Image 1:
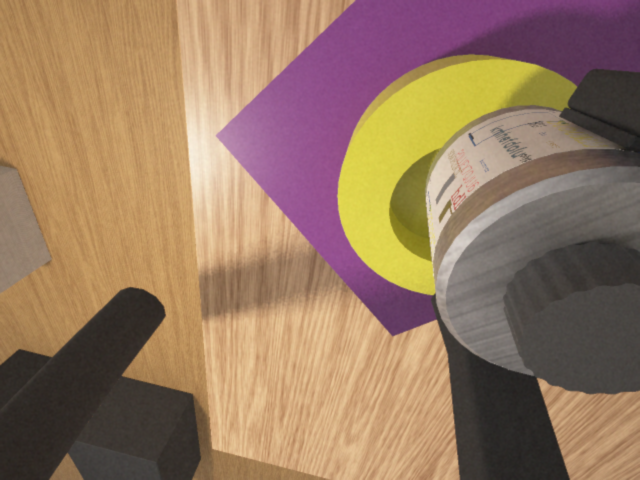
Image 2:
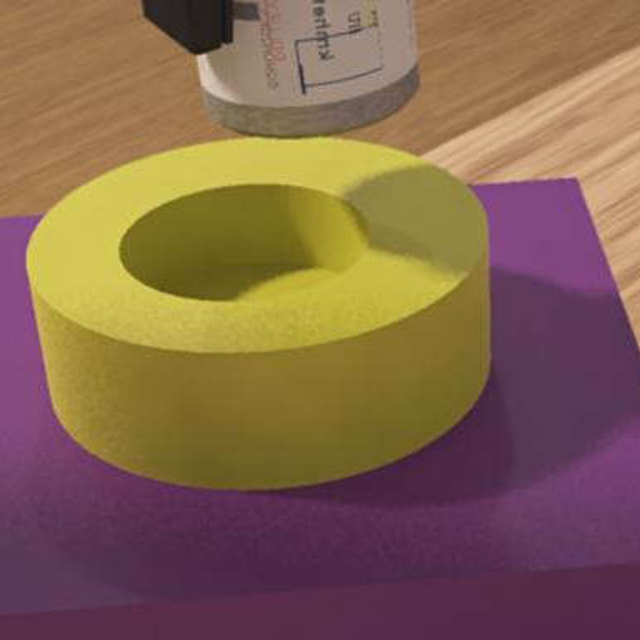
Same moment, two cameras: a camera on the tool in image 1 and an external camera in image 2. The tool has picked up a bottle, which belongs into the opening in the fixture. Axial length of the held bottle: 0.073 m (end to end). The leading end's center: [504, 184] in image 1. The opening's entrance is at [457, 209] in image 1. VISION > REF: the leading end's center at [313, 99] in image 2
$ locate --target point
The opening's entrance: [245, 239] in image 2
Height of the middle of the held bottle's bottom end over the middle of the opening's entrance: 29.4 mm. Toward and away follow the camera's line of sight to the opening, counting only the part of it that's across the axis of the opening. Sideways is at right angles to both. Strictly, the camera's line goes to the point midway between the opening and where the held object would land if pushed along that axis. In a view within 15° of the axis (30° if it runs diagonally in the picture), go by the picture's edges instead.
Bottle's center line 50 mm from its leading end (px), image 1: [557, 267]
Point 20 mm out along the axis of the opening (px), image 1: [466, 230]
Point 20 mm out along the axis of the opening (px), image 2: [237, 166]
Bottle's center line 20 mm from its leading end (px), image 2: [303, 22]
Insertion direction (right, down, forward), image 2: [0.03, 0.82, 0.58]
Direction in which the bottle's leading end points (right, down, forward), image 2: [0.08, 0.83, 0.55]
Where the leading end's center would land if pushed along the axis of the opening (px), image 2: [321, 205]
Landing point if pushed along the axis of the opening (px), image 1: [483, 158]

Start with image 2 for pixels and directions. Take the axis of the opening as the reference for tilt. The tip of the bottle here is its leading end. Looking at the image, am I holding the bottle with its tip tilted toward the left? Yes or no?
No

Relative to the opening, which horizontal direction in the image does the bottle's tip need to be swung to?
Left

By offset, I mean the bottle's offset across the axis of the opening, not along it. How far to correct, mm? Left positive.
20 mm

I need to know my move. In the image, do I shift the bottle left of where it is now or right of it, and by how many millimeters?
Left of it, 20 mm

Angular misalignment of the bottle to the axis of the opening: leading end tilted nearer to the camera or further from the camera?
Nearer

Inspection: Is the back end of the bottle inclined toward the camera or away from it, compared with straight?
The back end is inclined 2.2° away from the camera.

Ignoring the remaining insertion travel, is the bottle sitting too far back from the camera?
Yes.

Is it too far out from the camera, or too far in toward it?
Too far out from the camera, 16 mm.
